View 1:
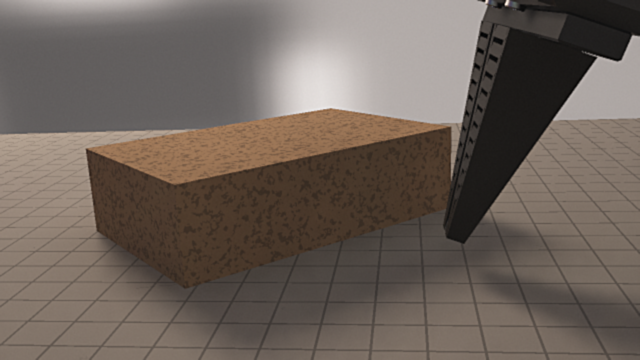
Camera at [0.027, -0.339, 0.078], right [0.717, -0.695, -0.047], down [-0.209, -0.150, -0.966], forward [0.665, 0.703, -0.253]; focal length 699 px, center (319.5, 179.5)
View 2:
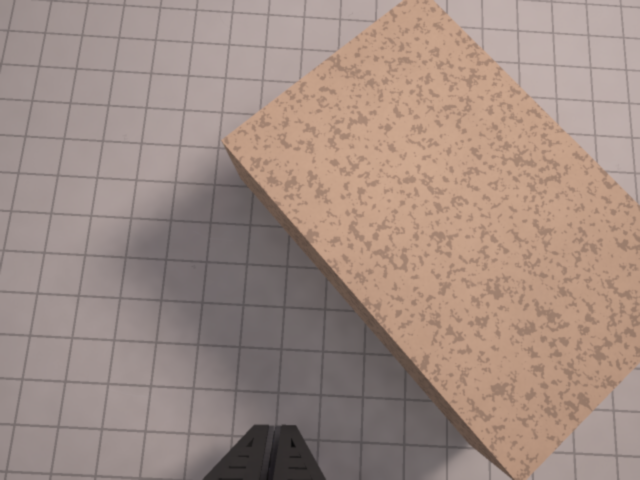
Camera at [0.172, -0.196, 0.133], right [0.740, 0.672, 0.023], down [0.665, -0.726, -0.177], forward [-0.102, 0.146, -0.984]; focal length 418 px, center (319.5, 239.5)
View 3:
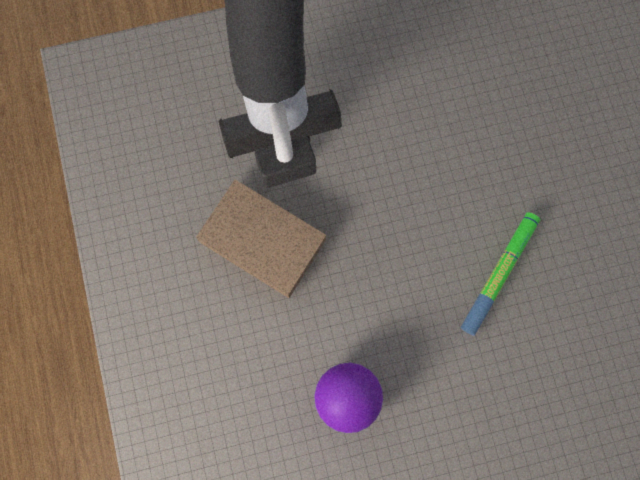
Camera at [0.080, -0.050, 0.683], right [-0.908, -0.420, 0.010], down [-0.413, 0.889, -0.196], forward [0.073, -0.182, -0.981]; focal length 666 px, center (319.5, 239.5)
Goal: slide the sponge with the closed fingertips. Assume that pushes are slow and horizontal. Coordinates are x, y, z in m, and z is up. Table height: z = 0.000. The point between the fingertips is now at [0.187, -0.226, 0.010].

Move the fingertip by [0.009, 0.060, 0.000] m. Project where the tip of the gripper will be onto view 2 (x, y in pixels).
[435, 294]

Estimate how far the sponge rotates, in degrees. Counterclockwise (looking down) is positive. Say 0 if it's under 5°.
18
